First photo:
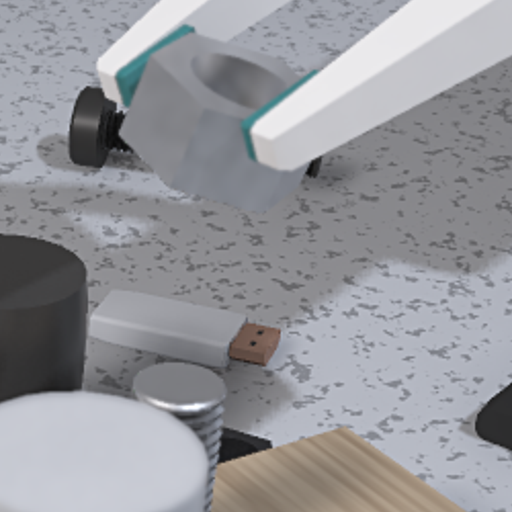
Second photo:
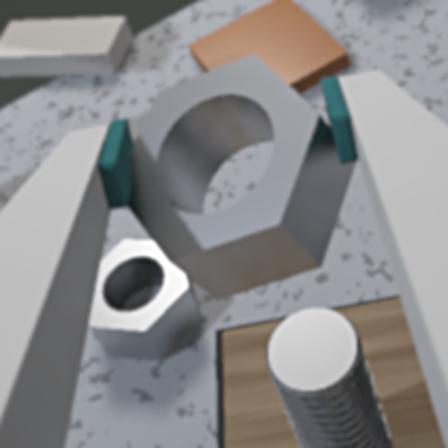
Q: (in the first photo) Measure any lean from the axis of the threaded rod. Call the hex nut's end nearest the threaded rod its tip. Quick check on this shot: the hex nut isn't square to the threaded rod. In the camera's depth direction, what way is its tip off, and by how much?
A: Away from the camera, 3°
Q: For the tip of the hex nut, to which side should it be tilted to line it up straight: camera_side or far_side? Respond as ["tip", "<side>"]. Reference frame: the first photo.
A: ["tip", "camera_side"]
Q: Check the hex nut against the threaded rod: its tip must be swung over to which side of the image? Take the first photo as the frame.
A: Right
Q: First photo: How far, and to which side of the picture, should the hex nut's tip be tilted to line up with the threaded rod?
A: 17° to the right
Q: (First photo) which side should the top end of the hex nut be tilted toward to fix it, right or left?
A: left
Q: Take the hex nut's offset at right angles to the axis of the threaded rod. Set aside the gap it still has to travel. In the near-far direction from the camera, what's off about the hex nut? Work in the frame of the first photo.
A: It's too far from the camera.
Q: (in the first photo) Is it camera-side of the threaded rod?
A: No.
